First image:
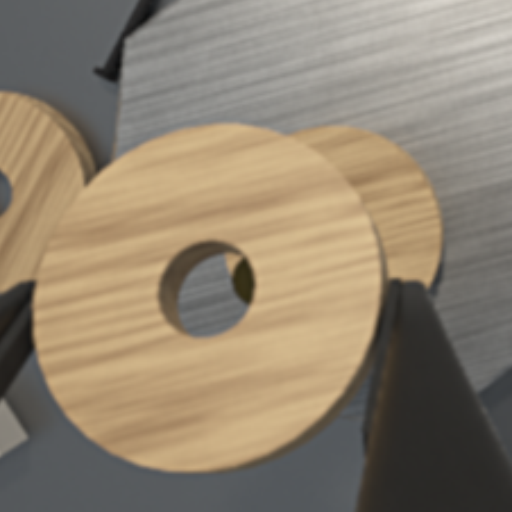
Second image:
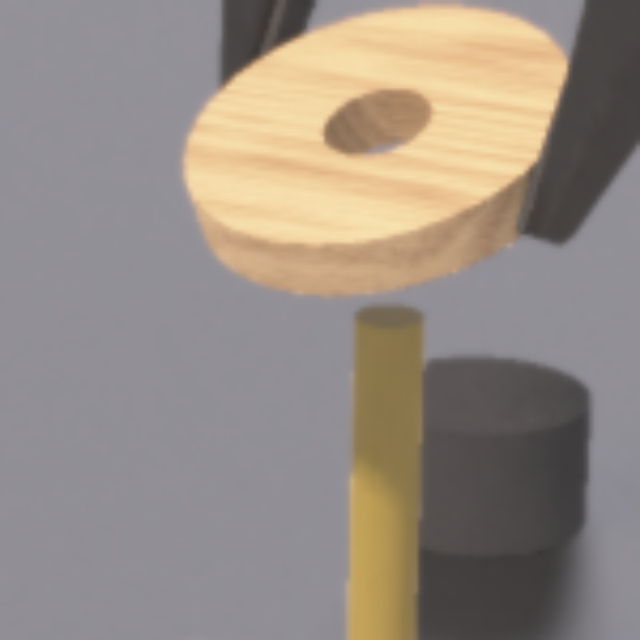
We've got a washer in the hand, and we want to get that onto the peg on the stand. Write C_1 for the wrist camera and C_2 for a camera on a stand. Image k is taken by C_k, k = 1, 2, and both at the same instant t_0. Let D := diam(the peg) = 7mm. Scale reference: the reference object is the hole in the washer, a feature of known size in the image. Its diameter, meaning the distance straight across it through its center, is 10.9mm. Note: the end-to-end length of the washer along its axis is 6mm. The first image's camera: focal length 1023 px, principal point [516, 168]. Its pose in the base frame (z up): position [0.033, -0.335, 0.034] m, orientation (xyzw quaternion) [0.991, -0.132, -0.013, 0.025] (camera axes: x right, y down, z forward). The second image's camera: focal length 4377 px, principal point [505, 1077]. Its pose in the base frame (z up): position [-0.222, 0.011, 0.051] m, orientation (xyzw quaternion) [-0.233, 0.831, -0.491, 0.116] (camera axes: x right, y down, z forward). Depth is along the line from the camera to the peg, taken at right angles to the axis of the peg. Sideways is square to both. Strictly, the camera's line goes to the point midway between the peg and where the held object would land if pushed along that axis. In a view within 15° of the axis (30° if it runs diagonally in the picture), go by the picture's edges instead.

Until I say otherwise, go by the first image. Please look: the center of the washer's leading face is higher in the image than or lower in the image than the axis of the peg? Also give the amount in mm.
0.0 mm
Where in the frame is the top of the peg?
[258, 280]
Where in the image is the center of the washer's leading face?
[224, 299]
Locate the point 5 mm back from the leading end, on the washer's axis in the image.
[210, 290]
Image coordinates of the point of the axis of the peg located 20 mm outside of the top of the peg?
[209, 309]
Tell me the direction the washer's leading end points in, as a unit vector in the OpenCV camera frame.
[0.05, 0.32, 0.95]
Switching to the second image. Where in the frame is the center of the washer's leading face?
[392, 175]
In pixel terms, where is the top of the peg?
[389, 316]
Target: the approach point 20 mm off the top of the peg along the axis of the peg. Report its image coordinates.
[394, 119]
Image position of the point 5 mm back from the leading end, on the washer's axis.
[380, 132]
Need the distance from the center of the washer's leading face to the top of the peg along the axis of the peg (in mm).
14.4
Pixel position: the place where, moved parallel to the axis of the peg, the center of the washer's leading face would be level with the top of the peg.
[389, 316]
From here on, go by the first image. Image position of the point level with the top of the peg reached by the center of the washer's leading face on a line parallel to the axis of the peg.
[258, 279]
